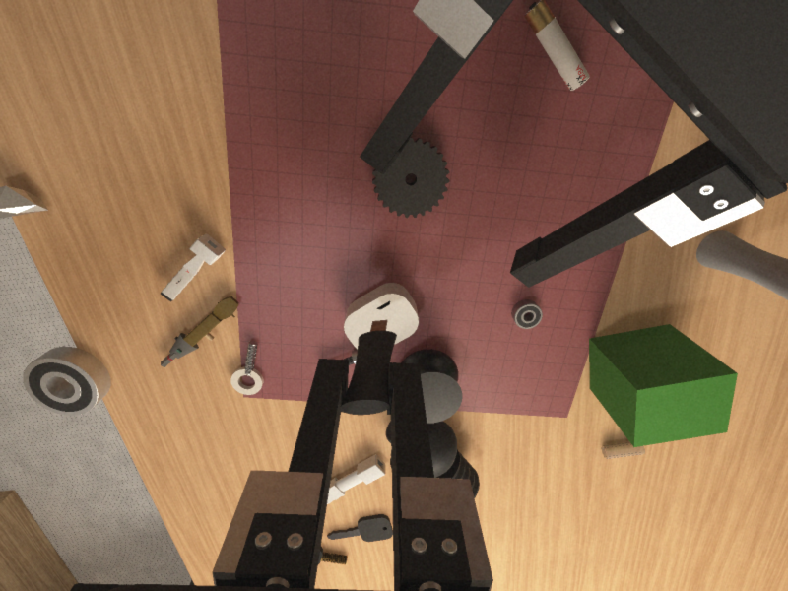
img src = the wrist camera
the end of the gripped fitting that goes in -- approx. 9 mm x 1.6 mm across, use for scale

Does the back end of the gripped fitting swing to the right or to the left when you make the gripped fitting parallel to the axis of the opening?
Right
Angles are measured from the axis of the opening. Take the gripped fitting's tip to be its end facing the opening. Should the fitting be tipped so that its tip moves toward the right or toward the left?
Its tip should move toward the left.
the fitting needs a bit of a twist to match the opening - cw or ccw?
ccw
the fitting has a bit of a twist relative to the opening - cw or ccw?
cw
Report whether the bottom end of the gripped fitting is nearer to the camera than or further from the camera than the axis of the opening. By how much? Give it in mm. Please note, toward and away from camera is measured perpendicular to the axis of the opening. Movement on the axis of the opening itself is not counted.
Further, 3.0 mm
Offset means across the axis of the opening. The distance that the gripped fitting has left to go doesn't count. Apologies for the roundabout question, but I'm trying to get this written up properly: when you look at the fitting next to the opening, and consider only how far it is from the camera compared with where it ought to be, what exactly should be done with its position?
Move it closer to the camera
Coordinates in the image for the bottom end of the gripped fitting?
[380, 321]
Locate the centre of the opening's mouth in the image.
[384, 306]
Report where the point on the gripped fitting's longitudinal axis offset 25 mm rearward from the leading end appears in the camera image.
[375, 345]
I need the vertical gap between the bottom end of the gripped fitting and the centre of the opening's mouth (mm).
14.8 mm
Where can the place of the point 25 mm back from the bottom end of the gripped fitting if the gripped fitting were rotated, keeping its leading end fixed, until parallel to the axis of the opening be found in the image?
[379, 343]
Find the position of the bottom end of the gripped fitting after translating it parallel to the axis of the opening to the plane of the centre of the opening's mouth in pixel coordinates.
[380, 310]
